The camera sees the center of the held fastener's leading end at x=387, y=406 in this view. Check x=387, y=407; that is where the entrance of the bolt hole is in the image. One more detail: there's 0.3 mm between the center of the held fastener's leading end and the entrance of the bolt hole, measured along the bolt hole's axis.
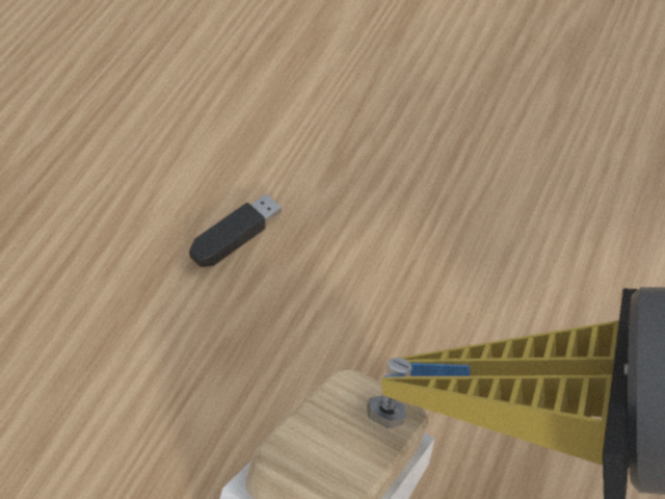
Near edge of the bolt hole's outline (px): x=386, y=411
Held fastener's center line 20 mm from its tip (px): x=400, y=365
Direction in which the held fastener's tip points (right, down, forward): [-0.22, 0.86, 0.46]
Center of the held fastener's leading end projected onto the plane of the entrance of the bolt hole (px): x=387, y=406
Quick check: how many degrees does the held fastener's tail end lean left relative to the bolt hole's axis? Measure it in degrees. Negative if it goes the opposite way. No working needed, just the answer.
3
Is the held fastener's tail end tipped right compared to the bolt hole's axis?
No
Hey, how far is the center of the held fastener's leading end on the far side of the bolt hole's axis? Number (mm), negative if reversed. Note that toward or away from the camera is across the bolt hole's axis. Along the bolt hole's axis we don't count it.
1
